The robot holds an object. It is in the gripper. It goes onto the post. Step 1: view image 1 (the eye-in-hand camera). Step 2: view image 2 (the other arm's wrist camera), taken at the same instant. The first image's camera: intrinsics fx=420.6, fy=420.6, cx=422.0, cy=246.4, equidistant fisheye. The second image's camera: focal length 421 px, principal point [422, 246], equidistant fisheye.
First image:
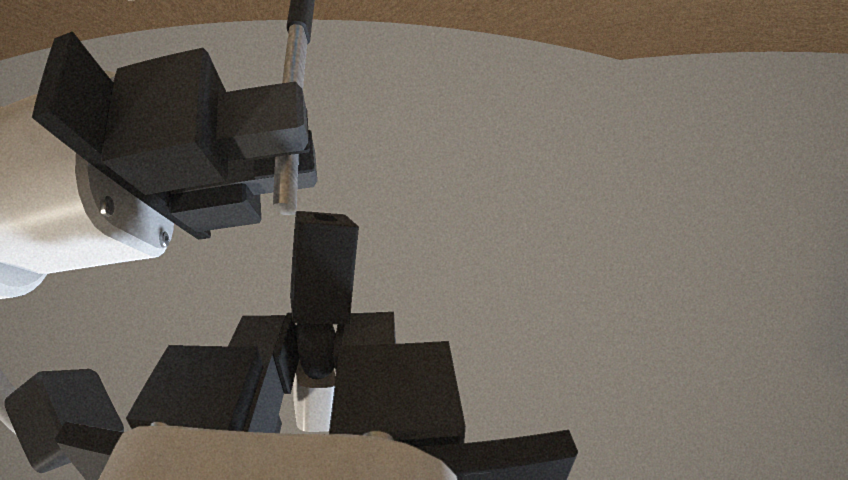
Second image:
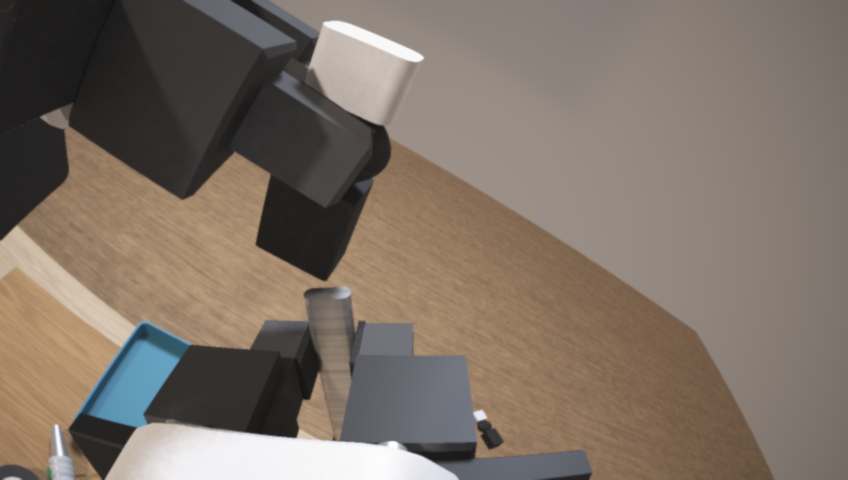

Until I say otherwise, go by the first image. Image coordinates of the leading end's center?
[324, 217]
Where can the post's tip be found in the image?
[285, 209]
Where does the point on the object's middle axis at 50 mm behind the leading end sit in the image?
[313, 404]
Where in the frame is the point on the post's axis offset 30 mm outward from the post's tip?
[284, 328]
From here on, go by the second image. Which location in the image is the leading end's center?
[300, 249]
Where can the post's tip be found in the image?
[327, 293]
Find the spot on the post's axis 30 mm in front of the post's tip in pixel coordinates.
[311, 164]
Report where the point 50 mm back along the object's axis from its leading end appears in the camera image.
[369, 51]
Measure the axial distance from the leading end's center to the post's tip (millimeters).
4.8 mm
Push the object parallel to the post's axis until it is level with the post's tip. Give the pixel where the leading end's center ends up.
[303, 266]
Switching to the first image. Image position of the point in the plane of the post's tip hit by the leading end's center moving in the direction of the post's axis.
[325, 198]
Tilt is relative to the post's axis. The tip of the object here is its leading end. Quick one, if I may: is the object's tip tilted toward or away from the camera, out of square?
Toward
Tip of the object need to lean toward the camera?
No
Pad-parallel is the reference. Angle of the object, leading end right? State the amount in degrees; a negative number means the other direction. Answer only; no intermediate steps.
+9
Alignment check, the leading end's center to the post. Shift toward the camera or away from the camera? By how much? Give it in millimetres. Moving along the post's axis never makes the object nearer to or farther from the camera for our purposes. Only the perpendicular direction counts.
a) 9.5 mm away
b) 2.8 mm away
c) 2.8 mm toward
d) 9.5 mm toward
a
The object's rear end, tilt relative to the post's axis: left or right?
left
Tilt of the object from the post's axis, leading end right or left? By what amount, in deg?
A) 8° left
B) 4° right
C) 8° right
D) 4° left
B
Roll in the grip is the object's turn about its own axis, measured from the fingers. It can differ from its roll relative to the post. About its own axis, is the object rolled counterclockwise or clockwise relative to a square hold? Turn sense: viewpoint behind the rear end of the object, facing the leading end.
clockwise
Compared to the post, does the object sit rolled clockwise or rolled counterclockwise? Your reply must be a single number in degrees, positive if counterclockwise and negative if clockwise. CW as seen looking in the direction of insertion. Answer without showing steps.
-17
